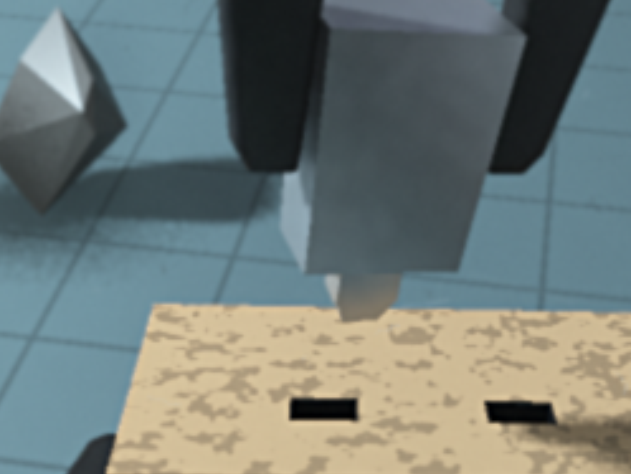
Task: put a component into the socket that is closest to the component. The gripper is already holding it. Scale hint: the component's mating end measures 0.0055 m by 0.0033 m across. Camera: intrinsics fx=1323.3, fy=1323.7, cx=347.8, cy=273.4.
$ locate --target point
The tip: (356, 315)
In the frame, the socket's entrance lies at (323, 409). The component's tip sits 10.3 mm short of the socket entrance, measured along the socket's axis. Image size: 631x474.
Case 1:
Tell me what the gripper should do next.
Swing the component's rear end 7° left and 4° farther from the camera, pivoting on its tip. Turn it 17° clockwise, as seen from its rear end. Shift the component 3 mm left and 1 mm farther from the camera. Then guide it straight in.
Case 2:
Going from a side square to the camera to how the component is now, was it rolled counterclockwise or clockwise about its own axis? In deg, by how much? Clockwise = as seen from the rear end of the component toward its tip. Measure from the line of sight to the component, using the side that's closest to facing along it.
22° counterclockwise
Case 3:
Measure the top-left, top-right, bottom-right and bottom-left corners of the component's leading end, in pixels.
(336, 310), (370, 309), (376, 320), (342, 321)
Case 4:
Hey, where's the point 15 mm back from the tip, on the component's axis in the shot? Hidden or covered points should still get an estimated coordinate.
(384, 157)
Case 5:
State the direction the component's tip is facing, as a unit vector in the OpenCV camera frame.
[-0.15, 0.86, 0.48]
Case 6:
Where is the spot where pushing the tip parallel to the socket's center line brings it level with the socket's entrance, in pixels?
(353, 418)
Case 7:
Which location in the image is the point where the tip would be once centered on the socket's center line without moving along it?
(325, 307)
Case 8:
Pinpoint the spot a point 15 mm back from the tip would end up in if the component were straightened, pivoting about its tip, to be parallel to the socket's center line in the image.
(361, 151)
